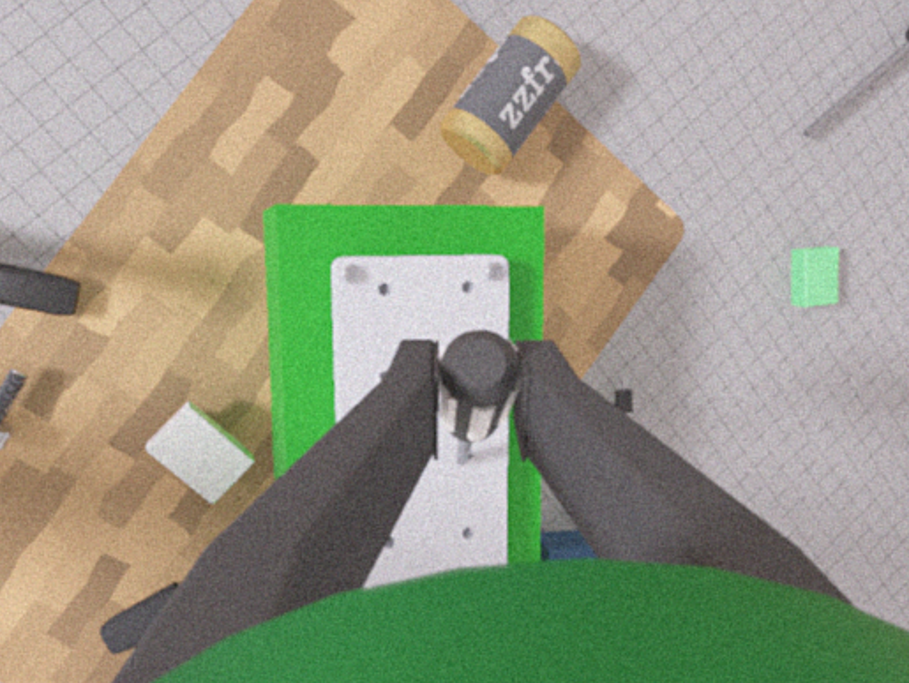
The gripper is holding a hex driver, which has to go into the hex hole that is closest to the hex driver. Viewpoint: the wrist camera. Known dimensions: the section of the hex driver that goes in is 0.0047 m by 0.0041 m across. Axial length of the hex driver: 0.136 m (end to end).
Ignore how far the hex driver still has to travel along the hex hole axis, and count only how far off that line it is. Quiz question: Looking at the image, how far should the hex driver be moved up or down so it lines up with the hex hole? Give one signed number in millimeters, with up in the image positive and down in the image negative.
+1.2 mm
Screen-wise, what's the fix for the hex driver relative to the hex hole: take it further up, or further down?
Take it further up on the screen.
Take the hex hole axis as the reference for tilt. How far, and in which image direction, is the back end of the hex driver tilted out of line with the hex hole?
13.9° to the left
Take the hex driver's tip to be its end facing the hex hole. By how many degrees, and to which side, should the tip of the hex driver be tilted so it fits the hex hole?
13.9° to the left
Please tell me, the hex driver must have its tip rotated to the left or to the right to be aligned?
To the left.
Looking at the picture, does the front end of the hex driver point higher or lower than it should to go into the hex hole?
lower
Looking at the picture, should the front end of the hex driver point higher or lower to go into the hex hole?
higher
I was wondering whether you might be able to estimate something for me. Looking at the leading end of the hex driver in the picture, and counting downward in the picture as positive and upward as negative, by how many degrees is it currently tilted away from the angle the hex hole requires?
+24.6°
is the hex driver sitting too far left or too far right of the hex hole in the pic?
too far left
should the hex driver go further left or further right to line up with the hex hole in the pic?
further right
